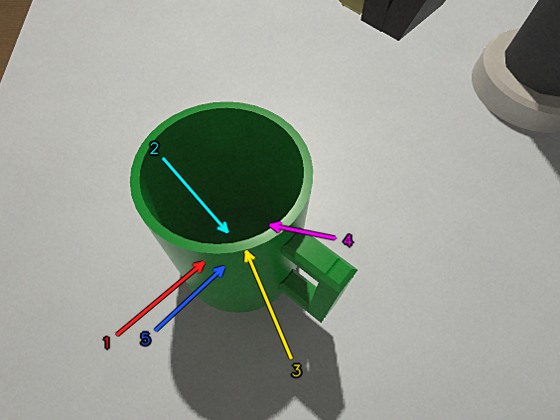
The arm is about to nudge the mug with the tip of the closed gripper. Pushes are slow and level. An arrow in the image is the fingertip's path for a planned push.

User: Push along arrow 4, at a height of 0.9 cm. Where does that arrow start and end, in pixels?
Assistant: From (334, 238) to (271, 225)

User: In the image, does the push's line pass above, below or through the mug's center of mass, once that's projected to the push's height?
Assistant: Above it

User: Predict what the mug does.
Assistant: It slides, and turns counterclockwise by about 35° (seen from above).
